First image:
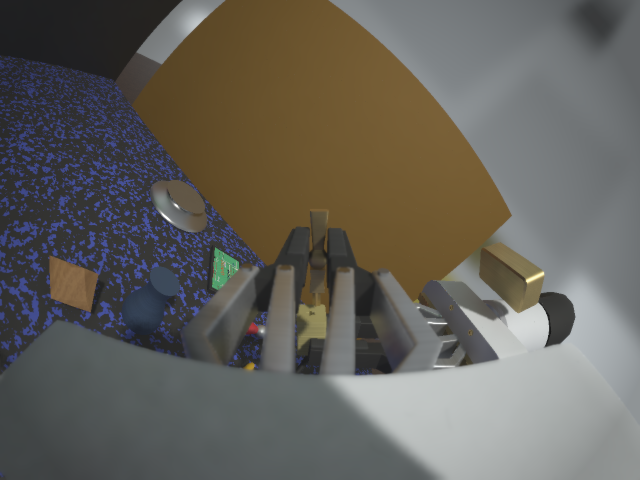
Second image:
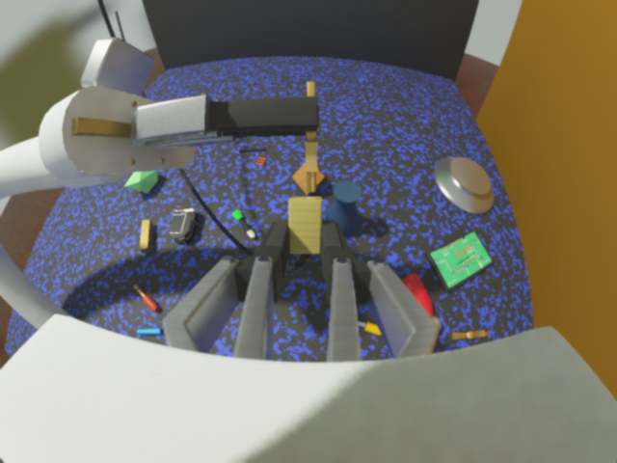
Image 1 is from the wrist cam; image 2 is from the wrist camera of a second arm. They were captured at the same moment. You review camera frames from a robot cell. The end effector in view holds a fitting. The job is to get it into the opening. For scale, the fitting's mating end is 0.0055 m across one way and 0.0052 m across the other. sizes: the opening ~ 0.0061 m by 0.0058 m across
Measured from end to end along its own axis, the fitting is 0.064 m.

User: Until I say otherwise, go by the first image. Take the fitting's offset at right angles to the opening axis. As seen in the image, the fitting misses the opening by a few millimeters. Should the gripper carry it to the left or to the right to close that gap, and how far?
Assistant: To the left, 3.4 mm

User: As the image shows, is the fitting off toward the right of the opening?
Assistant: Yes

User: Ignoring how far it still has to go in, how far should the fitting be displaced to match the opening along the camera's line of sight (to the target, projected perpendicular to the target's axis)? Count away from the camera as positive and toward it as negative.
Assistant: -3.3 mm
